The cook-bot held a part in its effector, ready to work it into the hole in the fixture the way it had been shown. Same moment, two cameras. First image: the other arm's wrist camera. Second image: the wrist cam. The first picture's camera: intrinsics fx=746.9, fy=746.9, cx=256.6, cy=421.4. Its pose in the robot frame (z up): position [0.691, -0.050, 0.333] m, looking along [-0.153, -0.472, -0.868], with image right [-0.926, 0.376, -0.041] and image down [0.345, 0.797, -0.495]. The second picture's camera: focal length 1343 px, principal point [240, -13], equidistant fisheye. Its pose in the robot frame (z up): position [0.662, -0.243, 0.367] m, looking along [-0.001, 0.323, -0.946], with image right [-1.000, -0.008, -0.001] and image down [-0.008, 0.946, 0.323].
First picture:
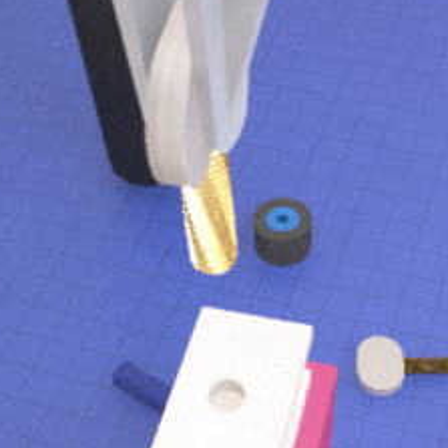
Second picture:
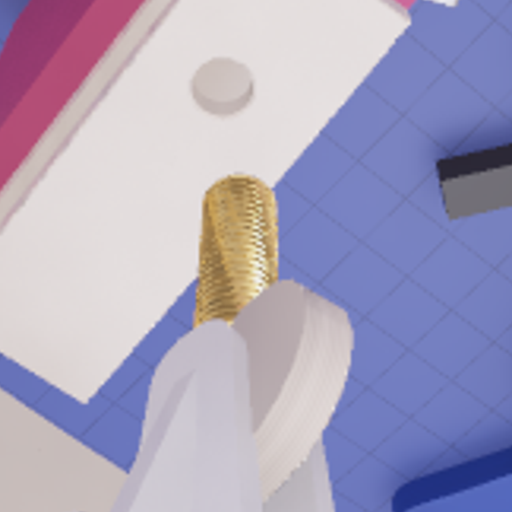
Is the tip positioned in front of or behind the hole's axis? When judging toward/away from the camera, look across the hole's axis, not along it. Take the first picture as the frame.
Behind
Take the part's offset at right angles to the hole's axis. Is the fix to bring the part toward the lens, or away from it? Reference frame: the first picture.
Toward the lens, 4.9 mm.
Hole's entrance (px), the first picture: [226, 394]
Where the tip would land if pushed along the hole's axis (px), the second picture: [240, 64]
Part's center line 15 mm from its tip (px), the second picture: [237, 268]
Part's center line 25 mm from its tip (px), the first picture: [204, 173]
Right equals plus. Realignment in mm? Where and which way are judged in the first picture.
-1.8 mm
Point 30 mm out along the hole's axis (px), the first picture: [216, 328]
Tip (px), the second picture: [239, 204]
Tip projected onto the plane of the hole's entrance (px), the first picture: [230, 378]
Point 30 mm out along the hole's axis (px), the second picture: [219, 169]
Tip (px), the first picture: [214, 257]
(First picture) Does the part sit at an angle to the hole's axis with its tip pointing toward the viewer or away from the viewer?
Away
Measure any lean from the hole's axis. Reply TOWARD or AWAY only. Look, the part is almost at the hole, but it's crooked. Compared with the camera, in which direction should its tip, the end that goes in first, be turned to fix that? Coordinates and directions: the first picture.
TOWARD
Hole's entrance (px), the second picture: [222, 88]
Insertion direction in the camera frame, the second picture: [0.00, -0.32, 0.95]
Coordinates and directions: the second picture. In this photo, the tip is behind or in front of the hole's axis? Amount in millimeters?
4.4 mm in front
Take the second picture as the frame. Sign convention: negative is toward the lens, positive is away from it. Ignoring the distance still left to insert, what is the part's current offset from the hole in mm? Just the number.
-4.4
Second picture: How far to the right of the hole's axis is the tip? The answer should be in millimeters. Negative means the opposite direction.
2.9
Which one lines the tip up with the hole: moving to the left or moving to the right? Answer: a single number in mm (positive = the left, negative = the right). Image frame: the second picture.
2.9
